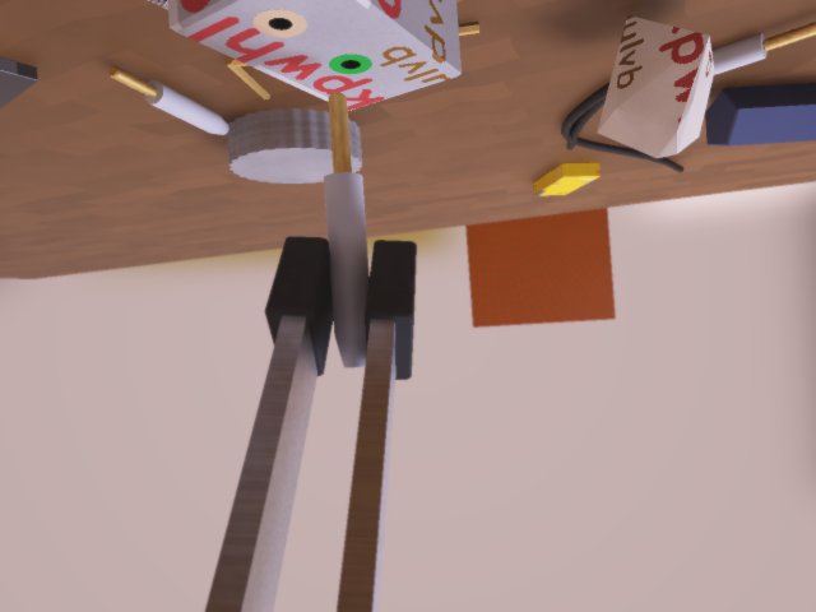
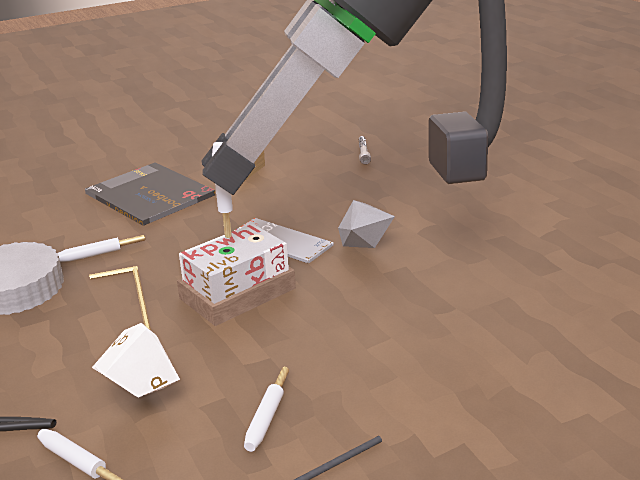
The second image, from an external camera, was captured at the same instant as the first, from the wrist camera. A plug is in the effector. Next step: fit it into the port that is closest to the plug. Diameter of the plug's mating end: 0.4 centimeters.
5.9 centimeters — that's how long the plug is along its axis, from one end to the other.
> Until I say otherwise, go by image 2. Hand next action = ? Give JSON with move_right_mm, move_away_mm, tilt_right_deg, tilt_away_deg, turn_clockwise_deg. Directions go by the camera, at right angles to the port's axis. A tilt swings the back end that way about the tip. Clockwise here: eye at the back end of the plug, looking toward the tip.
{"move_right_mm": -1.9, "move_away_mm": -3.2, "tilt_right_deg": 0, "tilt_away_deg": 0, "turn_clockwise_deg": 0}
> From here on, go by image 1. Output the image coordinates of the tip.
(337, 95)
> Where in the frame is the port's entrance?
(350, 64)
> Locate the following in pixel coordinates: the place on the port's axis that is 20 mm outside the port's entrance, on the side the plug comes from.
(357, 154)
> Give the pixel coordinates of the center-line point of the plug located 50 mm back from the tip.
(353, 324)
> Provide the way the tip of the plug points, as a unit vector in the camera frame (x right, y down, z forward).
[-0.07, -1.00, 0.00]
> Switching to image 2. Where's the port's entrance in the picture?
(226, 250)
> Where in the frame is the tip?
(228, 236)
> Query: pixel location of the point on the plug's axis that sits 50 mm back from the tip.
(219, 158)
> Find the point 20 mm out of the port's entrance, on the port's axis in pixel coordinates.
(223, 220)
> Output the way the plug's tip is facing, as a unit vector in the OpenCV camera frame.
[0.04, 0.87, 0.49]
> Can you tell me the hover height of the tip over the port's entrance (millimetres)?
7.3 mm
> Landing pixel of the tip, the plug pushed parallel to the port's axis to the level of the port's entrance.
(229, 247)
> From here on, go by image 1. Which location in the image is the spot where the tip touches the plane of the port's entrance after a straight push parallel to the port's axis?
(334, 61)
